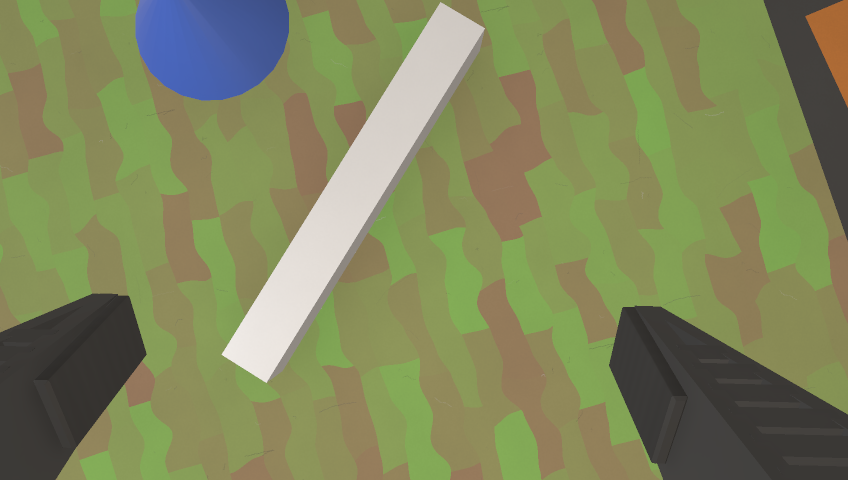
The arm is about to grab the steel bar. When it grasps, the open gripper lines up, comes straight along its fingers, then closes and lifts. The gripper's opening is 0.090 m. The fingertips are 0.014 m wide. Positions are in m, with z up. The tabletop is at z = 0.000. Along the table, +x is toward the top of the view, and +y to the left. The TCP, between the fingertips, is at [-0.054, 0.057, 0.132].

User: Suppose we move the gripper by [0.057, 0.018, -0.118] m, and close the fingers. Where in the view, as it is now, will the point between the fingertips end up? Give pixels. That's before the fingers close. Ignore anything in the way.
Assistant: [362, 158]

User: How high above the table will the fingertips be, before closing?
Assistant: 0.014 m

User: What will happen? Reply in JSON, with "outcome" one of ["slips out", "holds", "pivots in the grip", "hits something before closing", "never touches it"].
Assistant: {"outcome": "pivots in the grip"}
